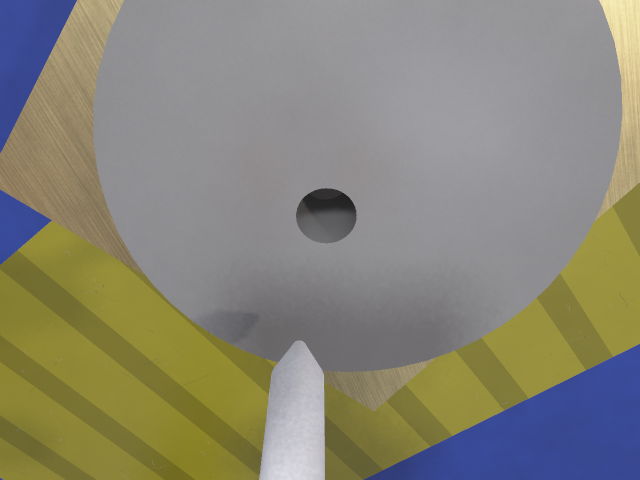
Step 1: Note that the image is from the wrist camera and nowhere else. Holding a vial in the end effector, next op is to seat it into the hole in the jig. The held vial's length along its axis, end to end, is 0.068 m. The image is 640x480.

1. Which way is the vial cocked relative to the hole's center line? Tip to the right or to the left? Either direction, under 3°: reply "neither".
neither
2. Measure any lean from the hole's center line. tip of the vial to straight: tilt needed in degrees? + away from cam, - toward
+2°
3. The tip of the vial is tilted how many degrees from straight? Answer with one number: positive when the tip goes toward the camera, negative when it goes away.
+2°
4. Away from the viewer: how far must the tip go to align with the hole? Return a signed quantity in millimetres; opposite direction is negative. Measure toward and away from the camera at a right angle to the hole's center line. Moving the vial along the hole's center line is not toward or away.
-27.1
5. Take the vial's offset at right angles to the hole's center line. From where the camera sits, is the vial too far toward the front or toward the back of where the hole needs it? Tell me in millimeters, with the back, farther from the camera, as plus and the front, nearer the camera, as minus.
+27.1 mm
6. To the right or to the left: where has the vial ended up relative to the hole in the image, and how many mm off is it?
To the left, 6.2 mm
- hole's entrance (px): (326, 216)
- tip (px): (299, 345)
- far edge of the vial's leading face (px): (299, 349)
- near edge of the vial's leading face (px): (299, 340)
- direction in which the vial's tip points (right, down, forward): [0.00, -0.50, 0.87]
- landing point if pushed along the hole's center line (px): (301, 301)
